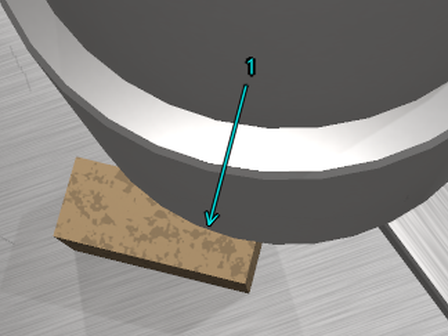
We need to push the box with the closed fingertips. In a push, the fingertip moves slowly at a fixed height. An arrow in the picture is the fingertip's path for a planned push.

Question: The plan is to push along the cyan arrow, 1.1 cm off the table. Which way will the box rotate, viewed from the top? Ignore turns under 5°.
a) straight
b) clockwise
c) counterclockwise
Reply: b
